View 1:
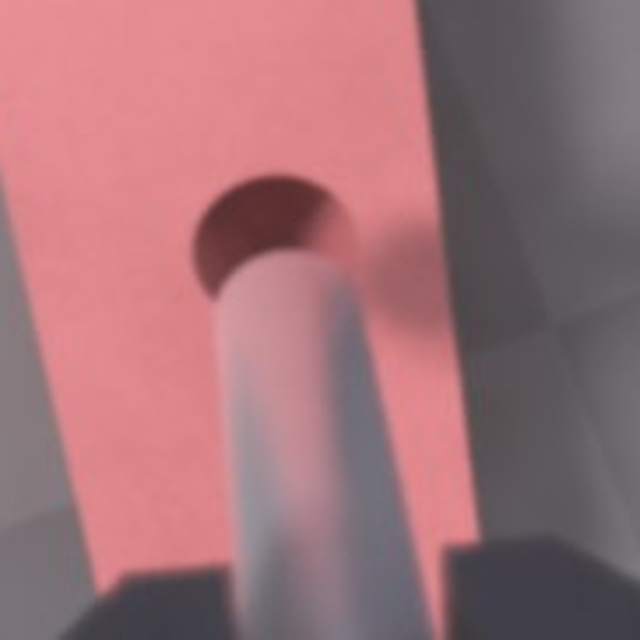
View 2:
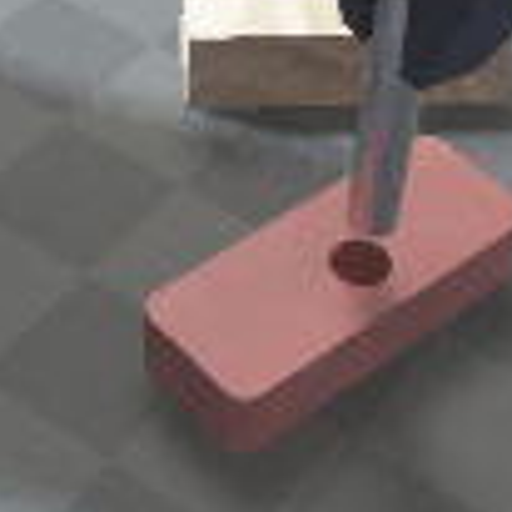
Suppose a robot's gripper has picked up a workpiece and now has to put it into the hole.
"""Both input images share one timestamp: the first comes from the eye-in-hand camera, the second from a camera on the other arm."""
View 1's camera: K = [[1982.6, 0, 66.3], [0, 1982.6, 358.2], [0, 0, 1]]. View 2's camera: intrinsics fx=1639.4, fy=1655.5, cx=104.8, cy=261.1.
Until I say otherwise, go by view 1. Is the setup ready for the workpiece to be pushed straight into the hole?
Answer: No. Shift the workpiece 0.7 mm farther from the camera. Then slide it straight in.
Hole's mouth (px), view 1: x=274, y=250
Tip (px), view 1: x=288, y=317
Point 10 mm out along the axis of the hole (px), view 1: x=285, y=323
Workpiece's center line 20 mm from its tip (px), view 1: x=317, y=502
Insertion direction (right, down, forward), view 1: [0.03, -0.49, 0.87]
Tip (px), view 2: x=371, y=218
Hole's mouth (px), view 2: x=360, y=262
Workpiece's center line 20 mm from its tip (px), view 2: x=386, y=130
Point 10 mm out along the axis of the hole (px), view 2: x=366, y=222
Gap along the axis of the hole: 10.5 mm
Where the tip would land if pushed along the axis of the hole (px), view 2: x=364, y=261
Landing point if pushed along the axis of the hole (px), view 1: x=277, y=239
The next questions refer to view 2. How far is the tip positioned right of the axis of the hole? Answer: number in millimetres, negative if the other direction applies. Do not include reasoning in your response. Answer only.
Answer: 0.7
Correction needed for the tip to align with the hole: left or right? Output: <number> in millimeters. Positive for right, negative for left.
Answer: -0.7
